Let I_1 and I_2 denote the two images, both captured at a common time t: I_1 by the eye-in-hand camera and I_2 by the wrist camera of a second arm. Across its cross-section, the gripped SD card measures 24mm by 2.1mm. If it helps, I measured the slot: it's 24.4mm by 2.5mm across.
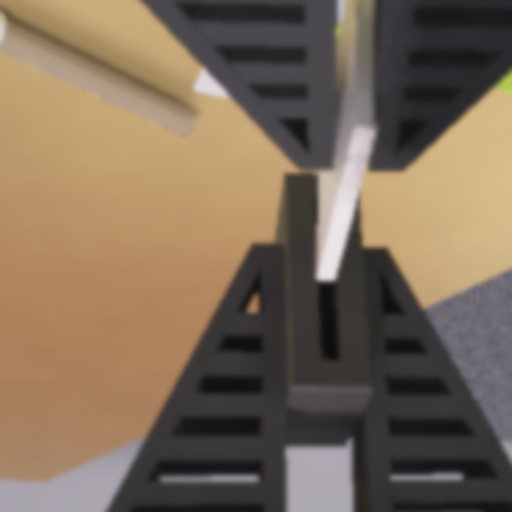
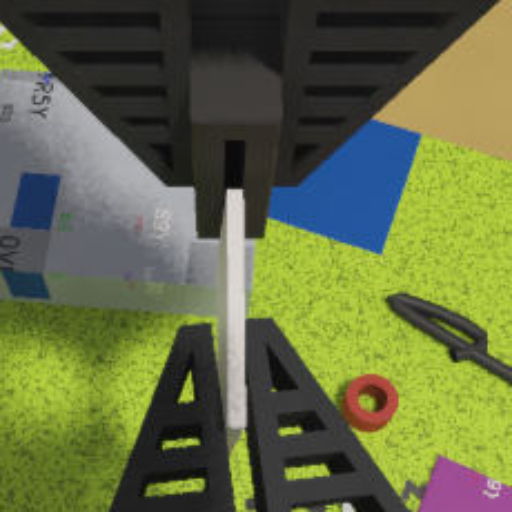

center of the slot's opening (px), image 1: (326, 275)
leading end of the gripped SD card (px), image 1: (326, 202)
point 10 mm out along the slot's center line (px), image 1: (337, 236)
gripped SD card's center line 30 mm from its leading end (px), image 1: (361, 48)
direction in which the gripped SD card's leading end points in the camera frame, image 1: [-0.14, 0.38, 0.91]
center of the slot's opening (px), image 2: (233, 190)
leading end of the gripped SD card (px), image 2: (228, 227)
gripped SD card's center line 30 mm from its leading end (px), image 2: (229, 429)
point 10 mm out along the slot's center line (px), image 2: (233, 259)
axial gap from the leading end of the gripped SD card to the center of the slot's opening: 0.1 mm
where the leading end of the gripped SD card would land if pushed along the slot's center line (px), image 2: (228, 226)
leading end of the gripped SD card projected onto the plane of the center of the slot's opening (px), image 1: (326, 202)

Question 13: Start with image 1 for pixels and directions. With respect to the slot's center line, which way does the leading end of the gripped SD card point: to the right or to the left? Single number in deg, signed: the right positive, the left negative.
0

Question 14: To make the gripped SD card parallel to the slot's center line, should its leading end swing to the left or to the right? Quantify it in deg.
0°

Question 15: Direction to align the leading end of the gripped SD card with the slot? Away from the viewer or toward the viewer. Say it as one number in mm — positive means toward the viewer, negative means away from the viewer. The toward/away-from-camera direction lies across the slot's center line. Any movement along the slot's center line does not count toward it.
11.0

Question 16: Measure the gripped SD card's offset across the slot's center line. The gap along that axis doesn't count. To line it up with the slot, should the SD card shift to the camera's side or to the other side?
the camera's side

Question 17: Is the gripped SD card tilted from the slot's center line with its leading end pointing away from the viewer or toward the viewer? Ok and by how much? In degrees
0°

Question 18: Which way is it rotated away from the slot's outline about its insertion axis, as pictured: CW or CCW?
CW

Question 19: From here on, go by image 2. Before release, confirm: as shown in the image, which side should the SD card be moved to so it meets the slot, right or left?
Right

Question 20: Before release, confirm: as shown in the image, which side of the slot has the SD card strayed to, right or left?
Left

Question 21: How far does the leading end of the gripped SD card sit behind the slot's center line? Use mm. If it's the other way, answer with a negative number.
11.2

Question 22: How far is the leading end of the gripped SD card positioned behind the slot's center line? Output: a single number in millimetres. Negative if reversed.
11.2
